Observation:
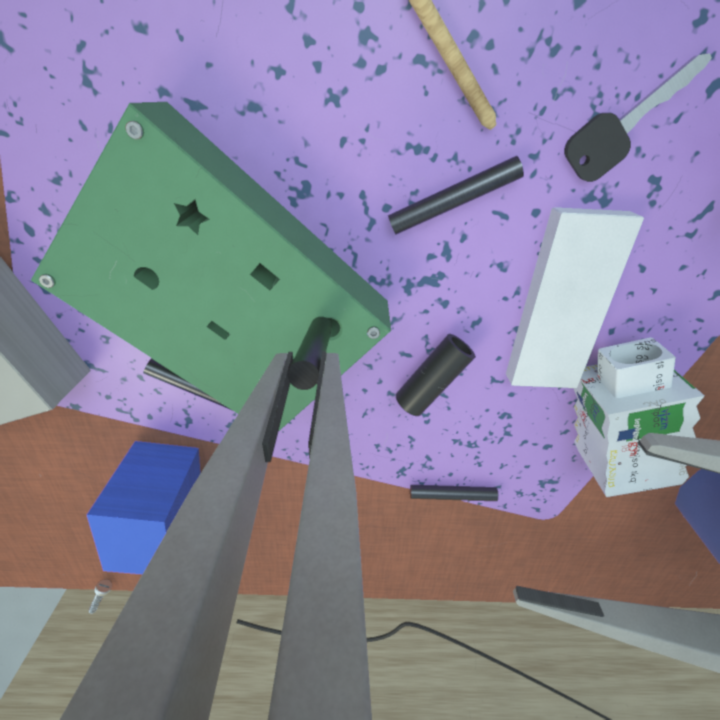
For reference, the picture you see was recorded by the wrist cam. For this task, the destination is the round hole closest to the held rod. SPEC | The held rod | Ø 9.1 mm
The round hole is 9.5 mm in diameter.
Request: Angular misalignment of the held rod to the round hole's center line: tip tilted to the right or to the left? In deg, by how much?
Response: right, 2.4°
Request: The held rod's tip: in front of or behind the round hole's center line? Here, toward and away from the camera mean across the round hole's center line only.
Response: in front
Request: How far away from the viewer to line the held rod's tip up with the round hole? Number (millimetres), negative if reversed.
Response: 2.8
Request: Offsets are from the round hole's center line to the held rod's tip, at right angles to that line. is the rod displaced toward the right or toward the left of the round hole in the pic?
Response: toward the left
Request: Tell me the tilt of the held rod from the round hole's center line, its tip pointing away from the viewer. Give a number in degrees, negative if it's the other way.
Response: 13.1
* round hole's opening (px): (329, 328)
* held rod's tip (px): (321, 327)
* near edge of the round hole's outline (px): (330, 319)
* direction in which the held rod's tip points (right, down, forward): [0.01, -0.32, 0.95]
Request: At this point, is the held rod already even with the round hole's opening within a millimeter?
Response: no
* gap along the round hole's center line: 4.8 mm
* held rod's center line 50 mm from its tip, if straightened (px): (308, 401)
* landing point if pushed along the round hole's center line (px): (322, 321)
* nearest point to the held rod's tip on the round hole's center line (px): (328, 334)
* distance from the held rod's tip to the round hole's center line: 4.4 mm
